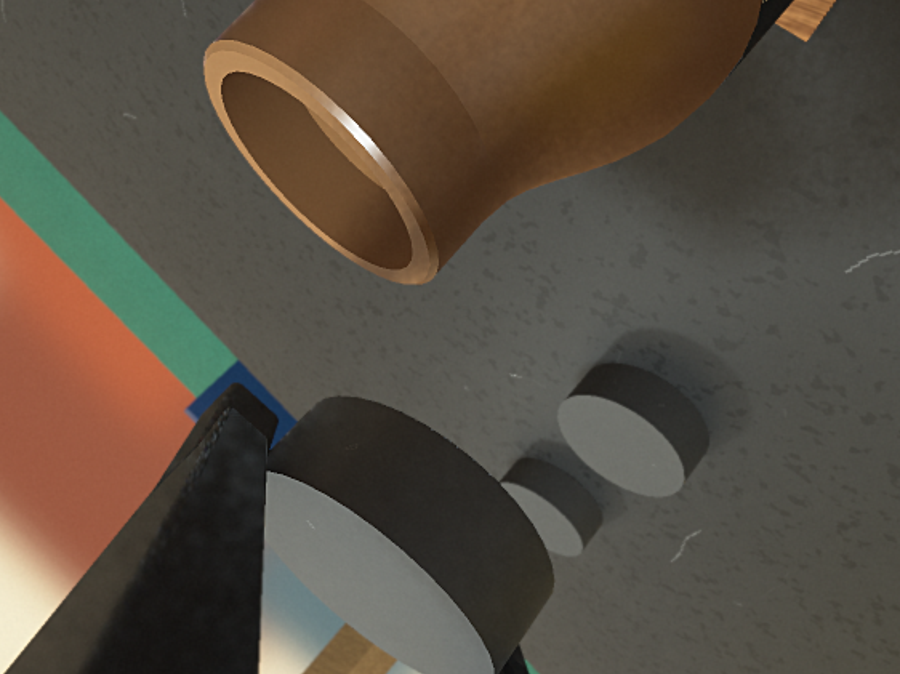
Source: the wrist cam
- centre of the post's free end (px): [316, 179]
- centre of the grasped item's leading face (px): [422, 507]
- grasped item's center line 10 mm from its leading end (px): [379, 560]
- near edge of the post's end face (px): [328, 110]
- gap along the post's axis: 20 mm
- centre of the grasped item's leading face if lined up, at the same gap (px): [205, 295]
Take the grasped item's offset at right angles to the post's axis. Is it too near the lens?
No
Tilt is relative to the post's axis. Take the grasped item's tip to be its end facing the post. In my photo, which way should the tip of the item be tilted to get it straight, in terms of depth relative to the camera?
Toward the camera
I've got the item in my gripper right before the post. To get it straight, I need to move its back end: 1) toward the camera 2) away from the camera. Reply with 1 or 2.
2
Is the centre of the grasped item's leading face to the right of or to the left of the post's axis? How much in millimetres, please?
39 mm right
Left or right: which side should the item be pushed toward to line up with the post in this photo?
left
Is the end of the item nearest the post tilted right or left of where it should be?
right
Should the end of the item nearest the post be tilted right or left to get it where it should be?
left
